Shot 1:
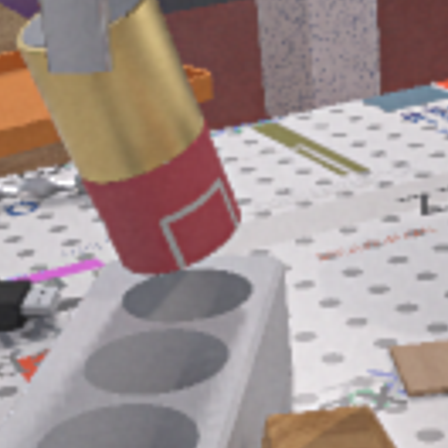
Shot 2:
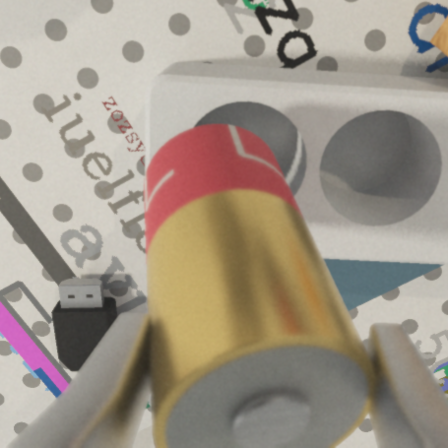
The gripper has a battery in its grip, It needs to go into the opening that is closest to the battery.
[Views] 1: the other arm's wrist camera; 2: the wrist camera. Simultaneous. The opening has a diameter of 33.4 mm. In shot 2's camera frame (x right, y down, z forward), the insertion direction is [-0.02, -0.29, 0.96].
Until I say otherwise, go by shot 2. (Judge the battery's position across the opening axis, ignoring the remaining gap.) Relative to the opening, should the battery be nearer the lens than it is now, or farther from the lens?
Nearer
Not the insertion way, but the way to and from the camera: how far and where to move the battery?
2.2 mm closer to the camera
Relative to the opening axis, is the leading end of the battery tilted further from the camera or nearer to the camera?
Nearer
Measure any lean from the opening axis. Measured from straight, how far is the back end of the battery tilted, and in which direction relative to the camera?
12°, away from the camera
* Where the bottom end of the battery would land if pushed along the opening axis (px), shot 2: [216, 166]
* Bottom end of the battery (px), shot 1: [180, 235]
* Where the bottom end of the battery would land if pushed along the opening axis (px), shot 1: [186, 282]
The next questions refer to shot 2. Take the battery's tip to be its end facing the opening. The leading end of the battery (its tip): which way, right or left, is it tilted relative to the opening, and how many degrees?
Left, 13°
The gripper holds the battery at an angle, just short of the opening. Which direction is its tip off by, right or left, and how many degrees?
Left, 13 degrees
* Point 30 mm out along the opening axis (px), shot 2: [243, 206]
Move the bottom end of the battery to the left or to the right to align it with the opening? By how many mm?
7.6 mm right
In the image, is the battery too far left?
Yes
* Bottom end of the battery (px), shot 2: [212, 183]
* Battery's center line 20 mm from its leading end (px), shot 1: [150, 168]
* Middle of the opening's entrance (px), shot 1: [187, 294]
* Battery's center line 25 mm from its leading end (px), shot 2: [229, 250]
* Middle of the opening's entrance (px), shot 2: [244, 162]
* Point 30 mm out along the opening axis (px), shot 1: [173, 179]
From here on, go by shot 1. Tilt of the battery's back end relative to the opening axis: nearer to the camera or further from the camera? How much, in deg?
9 degrees nearer
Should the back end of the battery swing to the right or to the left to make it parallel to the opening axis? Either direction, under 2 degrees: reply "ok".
Right
